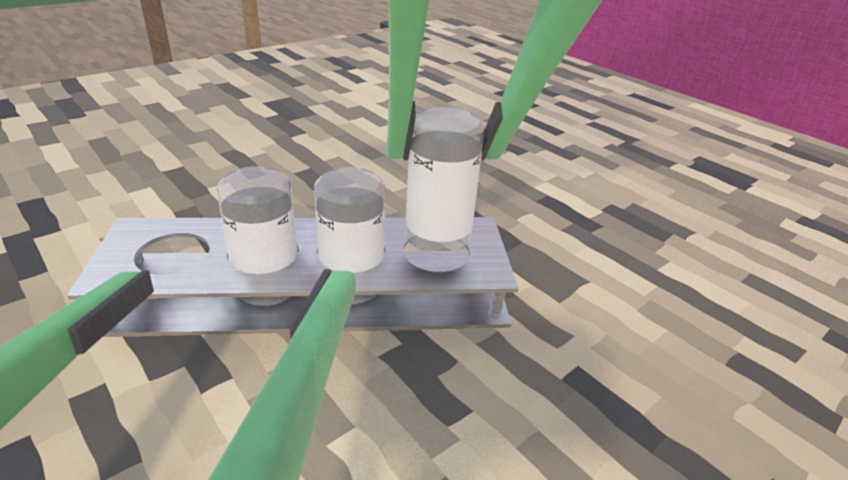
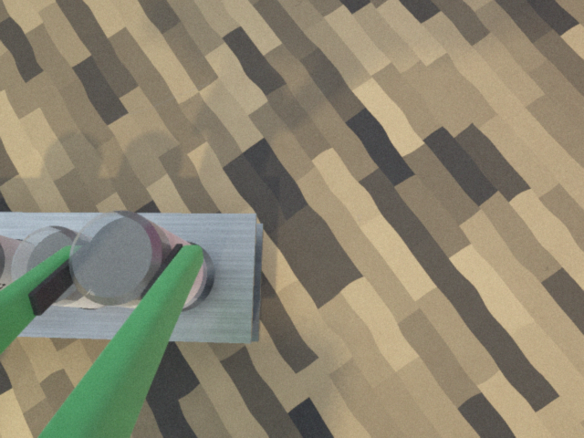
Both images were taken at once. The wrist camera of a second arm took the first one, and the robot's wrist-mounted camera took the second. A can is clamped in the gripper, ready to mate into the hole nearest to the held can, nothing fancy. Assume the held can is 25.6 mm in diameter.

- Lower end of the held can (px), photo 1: [437, 238]
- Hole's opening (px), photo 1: [436, 250]
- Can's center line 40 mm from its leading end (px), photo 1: [445, 144]
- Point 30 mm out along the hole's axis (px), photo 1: [442, 185]
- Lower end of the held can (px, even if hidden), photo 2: [174, 275]
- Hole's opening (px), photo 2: [179, 275]
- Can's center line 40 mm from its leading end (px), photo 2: [127, 260]
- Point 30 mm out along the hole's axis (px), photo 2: [150, 265]
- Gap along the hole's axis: 6.6 mm
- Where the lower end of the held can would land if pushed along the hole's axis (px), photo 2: [179, 277]
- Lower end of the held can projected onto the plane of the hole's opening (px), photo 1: [436, 251]

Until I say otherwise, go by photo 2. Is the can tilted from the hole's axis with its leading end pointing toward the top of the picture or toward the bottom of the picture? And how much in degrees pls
0°

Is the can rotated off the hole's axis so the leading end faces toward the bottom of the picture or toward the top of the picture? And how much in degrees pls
0°
